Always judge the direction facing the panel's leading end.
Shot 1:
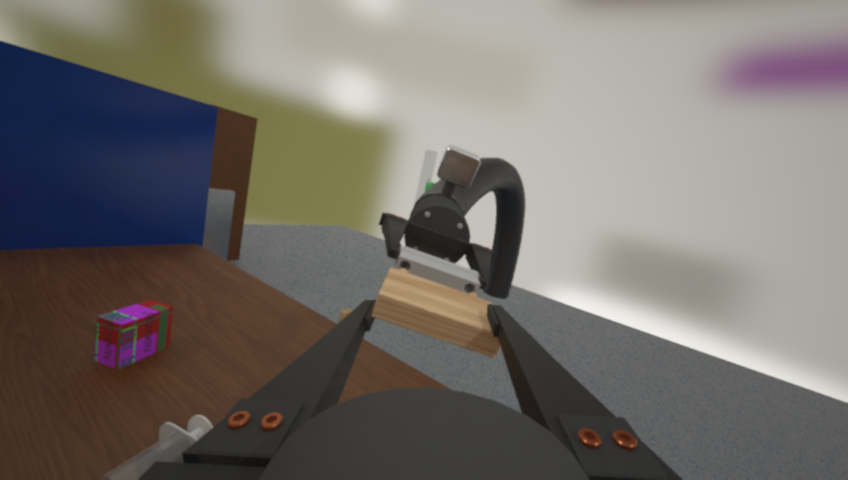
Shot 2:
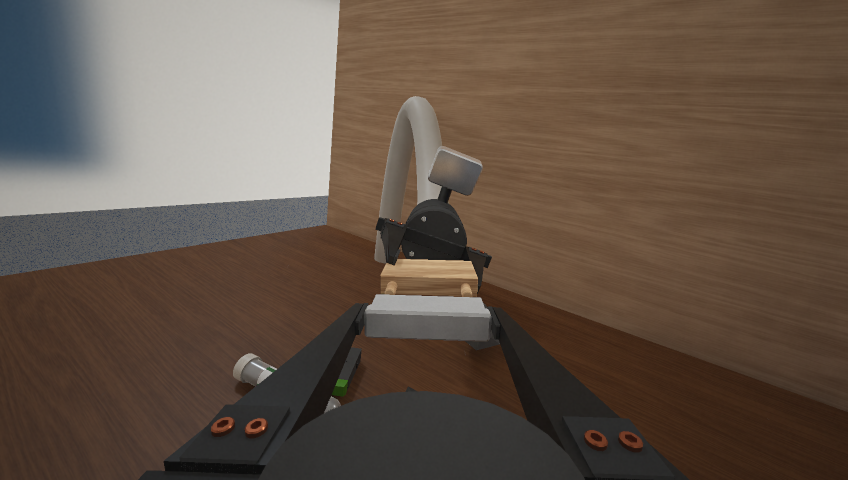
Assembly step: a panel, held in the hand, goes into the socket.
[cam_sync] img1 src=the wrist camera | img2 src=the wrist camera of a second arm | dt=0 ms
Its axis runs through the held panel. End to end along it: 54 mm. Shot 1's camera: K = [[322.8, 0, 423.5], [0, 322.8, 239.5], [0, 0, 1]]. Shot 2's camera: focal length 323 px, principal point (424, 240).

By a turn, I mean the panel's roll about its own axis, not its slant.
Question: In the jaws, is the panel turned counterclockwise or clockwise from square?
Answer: Counterclockwise
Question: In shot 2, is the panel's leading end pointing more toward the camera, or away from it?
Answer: Toward
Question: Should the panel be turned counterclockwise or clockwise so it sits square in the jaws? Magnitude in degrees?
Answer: 18° clockwise
